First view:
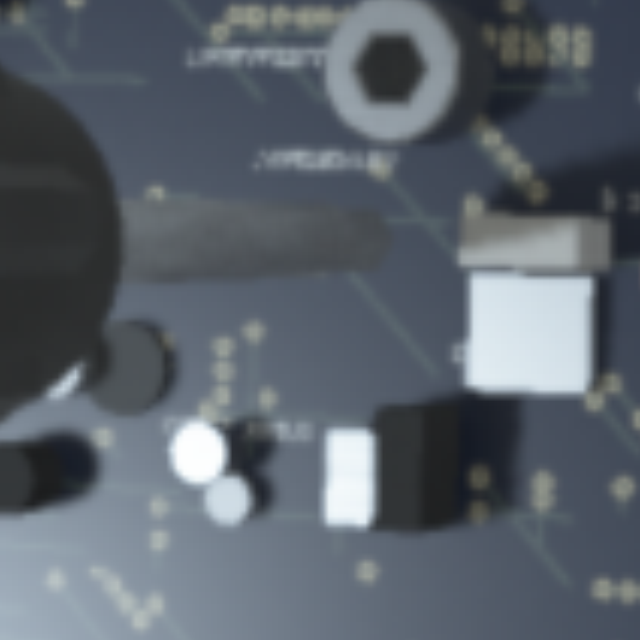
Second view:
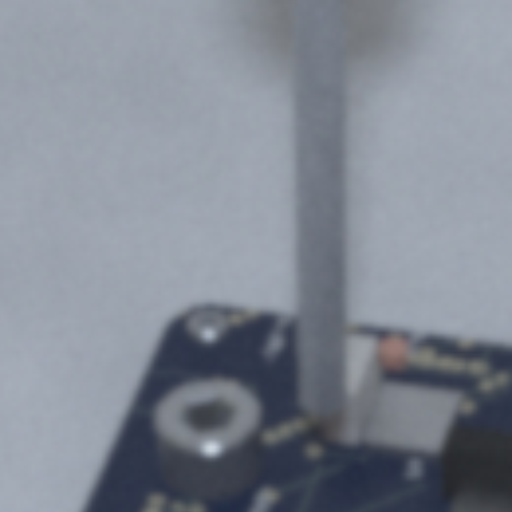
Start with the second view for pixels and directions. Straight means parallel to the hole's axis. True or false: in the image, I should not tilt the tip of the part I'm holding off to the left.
True

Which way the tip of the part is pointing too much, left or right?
It points too much to the left.

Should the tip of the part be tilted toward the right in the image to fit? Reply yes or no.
yes

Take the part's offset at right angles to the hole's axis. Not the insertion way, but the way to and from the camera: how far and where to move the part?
4.4 mm farther from the camera

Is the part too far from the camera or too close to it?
Too close to the camera, by 4.4 mm.

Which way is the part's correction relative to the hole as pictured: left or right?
Left

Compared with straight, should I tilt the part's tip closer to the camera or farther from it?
Farther from the camera.

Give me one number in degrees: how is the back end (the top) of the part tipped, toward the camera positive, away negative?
-8°

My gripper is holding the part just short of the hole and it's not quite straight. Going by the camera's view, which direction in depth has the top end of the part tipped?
Away from the camera
